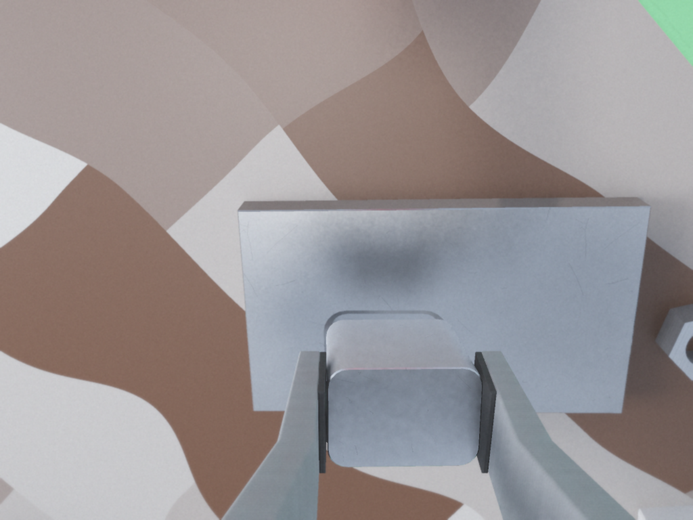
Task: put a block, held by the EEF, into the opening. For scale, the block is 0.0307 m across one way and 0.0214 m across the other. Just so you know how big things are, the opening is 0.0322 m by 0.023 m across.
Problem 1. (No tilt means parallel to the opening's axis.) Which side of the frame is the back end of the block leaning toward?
Right
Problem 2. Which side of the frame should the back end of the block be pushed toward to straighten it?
Left
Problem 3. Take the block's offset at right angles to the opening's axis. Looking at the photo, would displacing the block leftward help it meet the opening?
Yes
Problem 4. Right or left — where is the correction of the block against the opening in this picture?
Left
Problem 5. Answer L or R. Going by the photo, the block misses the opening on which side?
R
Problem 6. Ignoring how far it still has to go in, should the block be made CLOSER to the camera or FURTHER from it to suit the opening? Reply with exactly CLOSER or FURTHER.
FURTHER
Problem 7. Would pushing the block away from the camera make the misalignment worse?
No
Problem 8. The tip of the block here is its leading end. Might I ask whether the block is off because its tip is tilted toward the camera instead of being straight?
No
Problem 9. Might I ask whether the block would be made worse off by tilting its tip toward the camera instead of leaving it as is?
No
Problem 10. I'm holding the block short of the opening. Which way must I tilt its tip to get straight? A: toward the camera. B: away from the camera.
A
